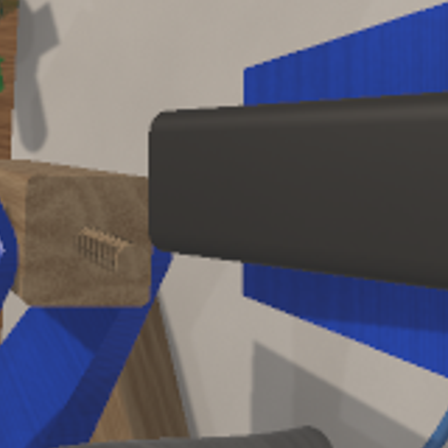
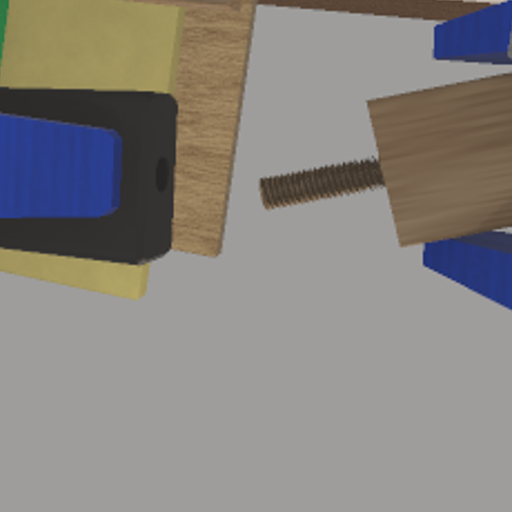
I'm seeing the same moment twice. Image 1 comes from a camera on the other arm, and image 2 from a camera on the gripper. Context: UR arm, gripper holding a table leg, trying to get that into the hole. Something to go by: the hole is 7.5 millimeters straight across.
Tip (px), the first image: [133, 261]
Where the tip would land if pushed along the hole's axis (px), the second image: [136, 184]
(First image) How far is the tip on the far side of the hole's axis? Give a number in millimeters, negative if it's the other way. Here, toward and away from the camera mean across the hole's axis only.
0.0
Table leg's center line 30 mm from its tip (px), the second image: [445, 159]
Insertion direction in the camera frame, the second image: [-0.91, -0.05, 0.42]
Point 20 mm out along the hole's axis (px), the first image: [156, 176]
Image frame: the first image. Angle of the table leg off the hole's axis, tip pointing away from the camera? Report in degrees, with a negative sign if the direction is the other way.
-15
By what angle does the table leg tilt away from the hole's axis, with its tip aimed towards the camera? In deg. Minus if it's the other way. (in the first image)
15
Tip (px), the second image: [263, 194]
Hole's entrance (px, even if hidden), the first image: [253, 178]
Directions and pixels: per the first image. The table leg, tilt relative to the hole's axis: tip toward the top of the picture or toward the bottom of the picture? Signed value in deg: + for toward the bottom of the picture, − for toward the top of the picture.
5
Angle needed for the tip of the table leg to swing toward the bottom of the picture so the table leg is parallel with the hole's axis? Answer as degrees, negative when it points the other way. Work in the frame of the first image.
-5
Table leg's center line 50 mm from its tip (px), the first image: [40, 219]
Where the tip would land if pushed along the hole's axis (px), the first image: [245, 279]
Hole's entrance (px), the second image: [162, 174]
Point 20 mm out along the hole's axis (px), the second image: [260, 181]
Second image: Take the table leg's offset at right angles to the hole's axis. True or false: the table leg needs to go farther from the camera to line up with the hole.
True
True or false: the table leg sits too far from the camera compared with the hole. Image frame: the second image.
False
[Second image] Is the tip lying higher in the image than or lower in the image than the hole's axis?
Lower
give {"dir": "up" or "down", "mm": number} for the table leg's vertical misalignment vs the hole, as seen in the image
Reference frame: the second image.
{"dir": "down", "mm": 2.4}
